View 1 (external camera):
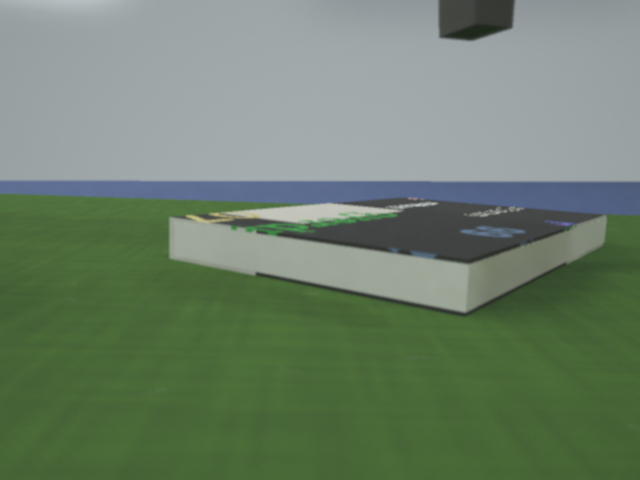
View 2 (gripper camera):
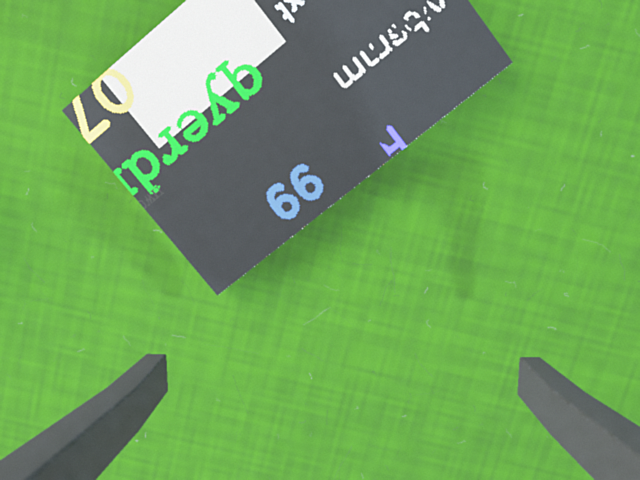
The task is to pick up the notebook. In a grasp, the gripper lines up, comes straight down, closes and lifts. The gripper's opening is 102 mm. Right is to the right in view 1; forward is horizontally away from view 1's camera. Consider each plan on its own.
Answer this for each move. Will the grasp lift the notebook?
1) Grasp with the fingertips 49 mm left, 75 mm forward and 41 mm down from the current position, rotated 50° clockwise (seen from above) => Yes
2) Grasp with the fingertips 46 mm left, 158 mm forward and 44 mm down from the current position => No
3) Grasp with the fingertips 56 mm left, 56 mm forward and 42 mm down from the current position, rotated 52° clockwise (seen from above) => Yes
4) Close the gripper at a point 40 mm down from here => No
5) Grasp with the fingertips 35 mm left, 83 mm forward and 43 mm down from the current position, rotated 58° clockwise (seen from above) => Yes
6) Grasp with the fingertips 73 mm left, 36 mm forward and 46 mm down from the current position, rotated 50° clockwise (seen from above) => Yes
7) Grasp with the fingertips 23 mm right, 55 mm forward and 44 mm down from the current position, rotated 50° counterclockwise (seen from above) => No
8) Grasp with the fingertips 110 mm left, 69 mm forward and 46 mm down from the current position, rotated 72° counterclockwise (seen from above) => No
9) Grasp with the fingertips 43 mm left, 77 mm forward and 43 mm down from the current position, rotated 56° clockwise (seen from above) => Yes
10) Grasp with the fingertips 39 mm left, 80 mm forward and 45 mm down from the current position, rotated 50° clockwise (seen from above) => Yes
